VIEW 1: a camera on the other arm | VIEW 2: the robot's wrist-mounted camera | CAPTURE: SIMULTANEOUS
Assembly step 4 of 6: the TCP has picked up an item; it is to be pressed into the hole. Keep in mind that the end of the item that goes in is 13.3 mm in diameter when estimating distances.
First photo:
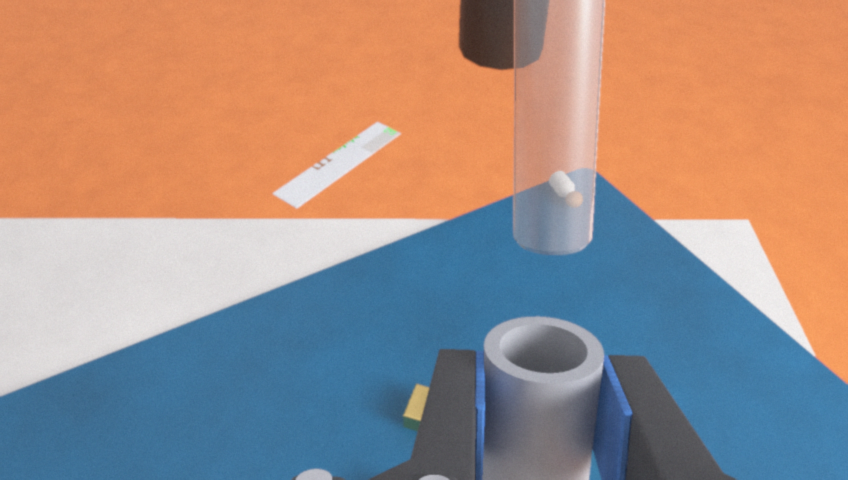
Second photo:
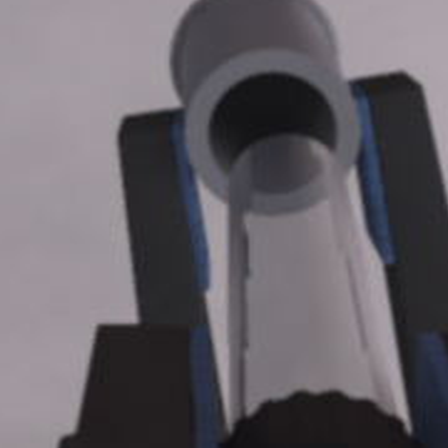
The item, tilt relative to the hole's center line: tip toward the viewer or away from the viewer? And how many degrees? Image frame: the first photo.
0°
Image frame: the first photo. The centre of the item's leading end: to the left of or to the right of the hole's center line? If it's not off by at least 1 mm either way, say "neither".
neither
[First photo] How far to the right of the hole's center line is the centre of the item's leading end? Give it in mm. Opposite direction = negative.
0.1
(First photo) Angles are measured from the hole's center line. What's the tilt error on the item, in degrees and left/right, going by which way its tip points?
3° right
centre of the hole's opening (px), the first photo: (543, 347)
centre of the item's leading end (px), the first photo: (552, 240)
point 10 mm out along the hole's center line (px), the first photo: (546, 300)
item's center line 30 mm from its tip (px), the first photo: (557, 63)
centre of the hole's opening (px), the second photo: (272, 133)
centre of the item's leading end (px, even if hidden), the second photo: (286, 188)
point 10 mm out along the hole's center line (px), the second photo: (278, 158)
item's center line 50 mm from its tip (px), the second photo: (308, 381)
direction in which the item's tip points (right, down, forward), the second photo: [0.12, -0.23, 0.97]
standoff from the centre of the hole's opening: 21.8 mm
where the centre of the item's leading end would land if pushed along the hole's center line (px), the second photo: (273, 131)
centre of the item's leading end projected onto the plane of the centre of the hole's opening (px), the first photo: (543, 346)
